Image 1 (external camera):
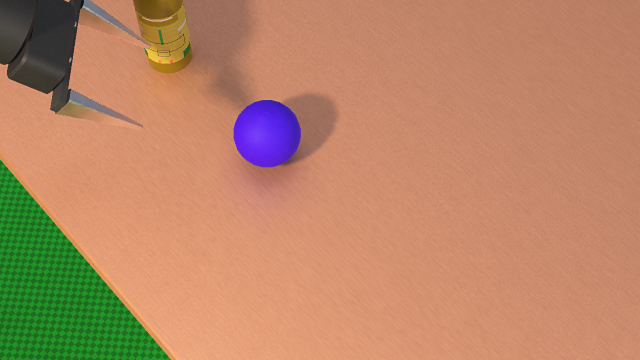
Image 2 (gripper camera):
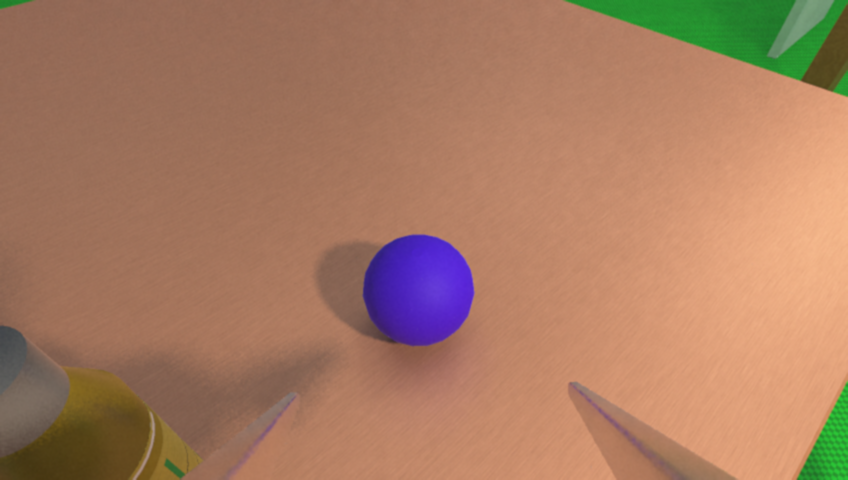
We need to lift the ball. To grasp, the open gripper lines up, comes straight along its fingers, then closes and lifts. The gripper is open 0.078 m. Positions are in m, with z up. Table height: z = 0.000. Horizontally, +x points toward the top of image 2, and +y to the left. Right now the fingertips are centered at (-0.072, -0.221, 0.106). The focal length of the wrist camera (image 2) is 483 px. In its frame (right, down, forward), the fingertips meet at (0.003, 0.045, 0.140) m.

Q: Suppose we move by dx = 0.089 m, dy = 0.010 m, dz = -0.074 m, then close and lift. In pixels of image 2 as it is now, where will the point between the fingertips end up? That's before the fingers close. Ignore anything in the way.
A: (411, 295)

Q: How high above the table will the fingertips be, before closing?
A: 0.032 m

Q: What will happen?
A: It's held firmly, and lifts cleanly.

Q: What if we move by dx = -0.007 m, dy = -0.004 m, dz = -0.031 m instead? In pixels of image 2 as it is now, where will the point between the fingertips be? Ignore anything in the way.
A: (445, 457)

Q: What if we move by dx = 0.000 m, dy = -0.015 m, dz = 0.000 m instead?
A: (485, 393)
